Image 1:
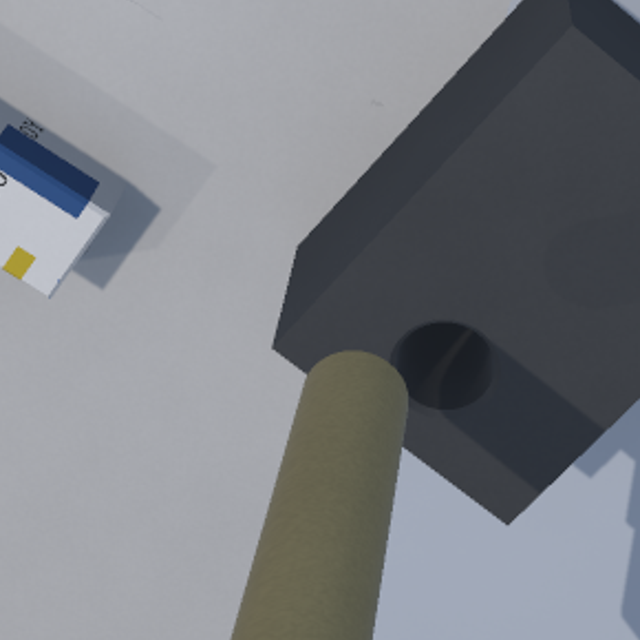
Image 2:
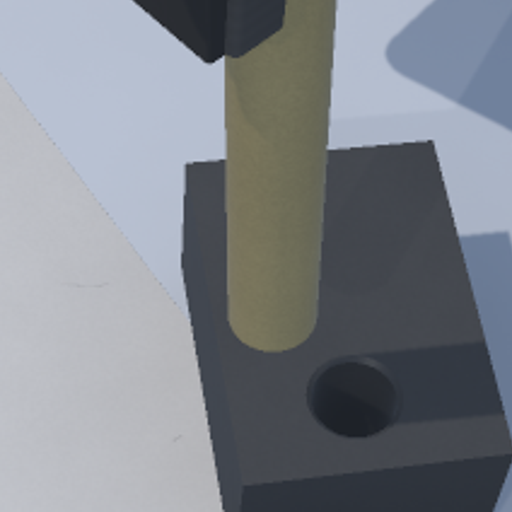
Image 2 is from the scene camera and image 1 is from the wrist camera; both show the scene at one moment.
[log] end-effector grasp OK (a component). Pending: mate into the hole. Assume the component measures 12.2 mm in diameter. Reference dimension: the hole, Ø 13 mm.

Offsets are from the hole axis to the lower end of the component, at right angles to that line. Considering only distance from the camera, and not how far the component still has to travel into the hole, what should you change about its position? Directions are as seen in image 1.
Move it farther from the camera
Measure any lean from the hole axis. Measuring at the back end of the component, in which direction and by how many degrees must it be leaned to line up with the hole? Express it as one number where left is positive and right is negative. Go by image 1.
-2°
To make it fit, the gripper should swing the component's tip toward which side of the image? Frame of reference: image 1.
Left
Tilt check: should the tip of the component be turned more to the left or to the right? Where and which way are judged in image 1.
left
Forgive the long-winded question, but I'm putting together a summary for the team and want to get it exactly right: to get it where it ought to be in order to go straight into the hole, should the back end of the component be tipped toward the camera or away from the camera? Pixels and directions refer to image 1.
Away
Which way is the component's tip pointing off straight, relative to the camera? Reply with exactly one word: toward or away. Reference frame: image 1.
away
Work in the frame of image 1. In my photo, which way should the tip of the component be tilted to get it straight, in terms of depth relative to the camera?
Toward the camera
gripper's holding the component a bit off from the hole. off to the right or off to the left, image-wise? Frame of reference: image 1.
to the left
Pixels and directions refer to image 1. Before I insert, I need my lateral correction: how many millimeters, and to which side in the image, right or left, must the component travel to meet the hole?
10 mm, right
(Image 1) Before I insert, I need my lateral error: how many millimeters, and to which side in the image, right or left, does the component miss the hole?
10 mm, left
